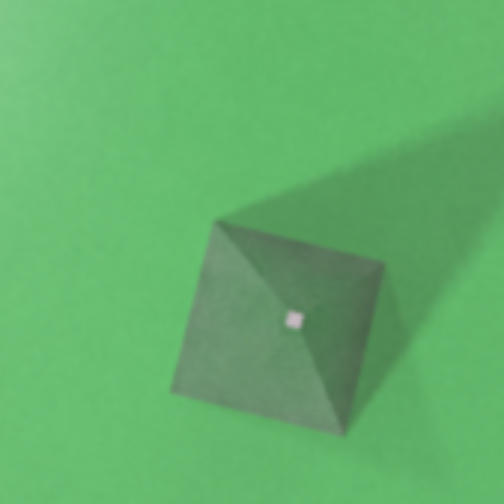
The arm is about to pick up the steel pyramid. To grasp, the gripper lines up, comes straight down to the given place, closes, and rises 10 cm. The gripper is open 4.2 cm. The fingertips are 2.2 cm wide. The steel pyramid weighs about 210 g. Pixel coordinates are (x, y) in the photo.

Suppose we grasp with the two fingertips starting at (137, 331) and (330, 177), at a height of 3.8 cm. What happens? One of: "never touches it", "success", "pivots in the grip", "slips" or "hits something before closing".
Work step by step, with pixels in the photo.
Way in: clear.
The fingers overlap it by 1.2 cm from their tips.
They meet a corner or a slope.
That's too steep for friction to hold.
Answer: slips
